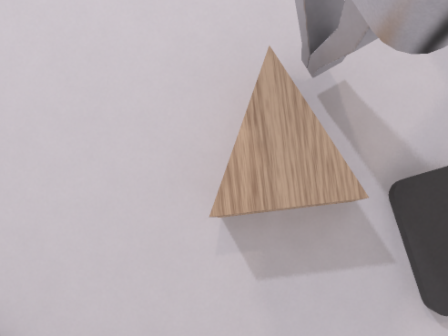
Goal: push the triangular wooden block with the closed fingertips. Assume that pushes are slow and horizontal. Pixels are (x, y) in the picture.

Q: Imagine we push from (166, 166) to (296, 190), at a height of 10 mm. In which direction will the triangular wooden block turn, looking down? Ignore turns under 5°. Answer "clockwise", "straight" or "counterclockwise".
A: counterclockwise
